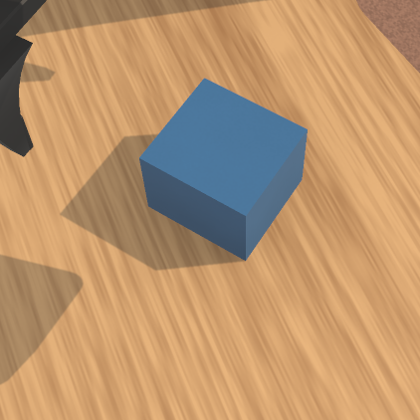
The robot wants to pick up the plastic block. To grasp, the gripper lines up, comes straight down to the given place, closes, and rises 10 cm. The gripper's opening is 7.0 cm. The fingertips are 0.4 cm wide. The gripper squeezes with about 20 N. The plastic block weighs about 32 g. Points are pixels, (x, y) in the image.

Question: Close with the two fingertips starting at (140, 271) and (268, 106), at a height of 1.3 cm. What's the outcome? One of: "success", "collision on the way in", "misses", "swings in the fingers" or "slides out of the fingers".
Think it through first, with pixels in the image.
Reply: Way in: clear.
The fingers overlap it by 1.6 cm from their tips.
Width at the pads: 3.4 cm
Once gripped, the pads press on it head-on.
Weight: about 32 g
Center of mass: (225, 169), 0.2 cm horizontally from the middle of where it's gripped
The pads can hold that.
Answer: success
